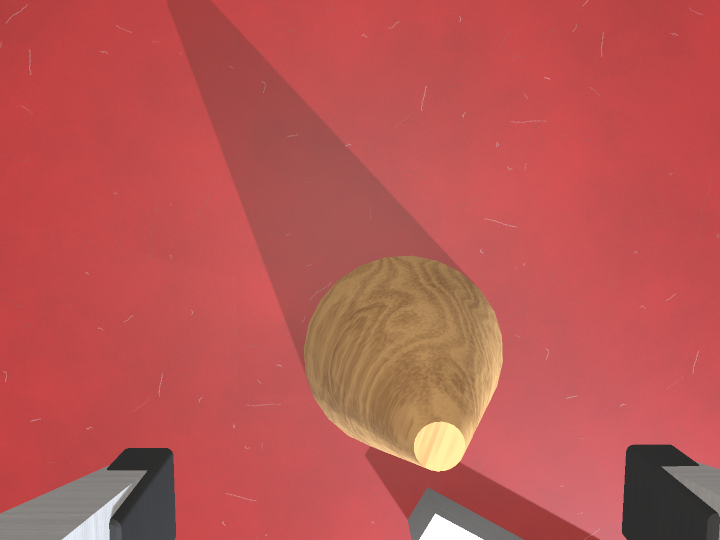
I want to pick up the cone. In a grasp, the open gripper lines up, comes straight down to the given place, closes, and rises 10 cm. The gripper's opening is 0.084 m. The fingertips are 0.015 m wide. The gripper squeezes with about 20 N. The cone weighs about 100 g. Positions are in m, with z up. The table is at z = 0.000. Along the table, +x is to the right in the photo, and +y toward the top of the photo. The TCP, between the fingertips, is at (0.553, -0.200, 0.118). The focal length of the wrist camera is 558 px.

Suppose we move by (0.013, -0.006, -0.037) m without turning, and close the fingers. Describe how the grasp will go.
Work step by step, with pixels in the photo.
Open fingertips: (271, 442) and (601, 440)
Their height above the table: 0.082 m
Way in: clear.
The fingers overlap it by 0.006 m from their tips.
Width at the pads: 0.016 m
Once gripped, the pads press on it about 20° from head-on.
Weight: about 100 g
Center of mass: (411, 373), 0.001 m horizontally from the middle of where it's gripped
The pads can hold that.
Answer: It's held firmly, and lifts cleanly.
